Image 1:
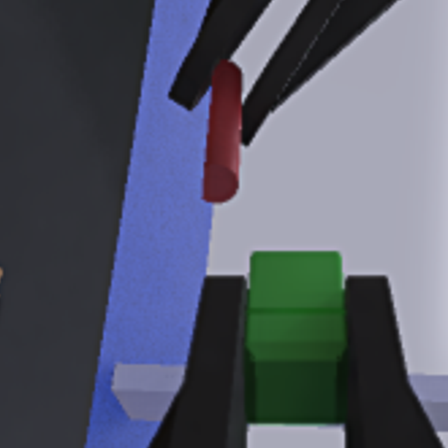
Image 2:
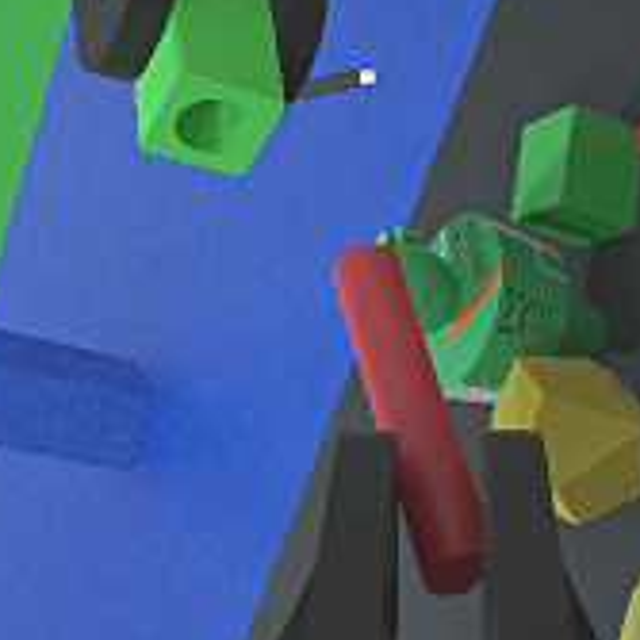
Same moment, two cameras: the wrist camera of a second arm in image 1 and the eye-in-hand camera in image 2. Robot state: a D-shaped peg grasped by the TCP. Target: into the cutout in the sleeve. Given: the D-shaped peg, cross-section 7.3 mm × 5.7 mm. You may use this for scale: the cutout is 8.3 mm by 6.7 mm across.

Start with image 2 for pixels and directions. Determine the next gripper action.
Tilt the D-shaped peg's rear end 5 degrees left and 5 degrees to the far side, pivoting on its tip. Twist it 7 degrees clockwise, as seen from its rear end. Move the D-shaped peg 14 mm left and 1 mm to the near side. Then push it straight in.
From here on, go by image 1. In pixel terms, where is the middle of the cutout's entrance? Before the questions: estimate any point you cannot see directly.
(295, 289)
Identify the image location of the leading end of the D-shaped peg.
(215, 184)
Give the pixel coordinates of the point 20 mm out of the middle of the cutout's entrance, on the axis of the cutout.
(295, 224)
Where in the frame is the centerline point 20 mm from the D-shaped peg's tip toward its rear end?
(220, 123)
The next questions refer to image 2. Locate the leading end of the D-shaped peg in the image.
(367, 267)
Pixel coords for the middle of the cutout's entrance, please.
(212, 126)
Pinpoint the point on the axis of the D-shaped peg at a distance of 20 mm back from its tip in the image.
(413, 415)
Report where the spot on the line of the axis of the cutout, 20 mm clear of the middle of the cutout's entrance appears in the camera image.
(229, 269)
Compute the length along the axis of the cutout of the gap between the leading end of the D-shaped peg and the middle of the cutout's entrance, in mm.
21
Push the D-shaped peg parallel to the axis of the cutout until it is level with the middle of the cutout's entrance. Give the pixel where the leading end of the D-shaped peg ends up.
(340, 117)
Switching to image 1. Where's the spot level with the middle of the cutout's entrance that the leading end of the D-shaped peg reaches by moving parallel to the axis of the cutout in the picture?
(204, 249)
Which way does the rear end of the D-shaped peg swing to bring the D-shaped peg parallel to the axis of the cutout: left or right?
right
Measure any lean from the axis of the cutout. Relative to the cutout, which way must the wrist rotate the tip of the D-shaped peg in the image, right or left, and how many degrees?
Left, 2 degrees
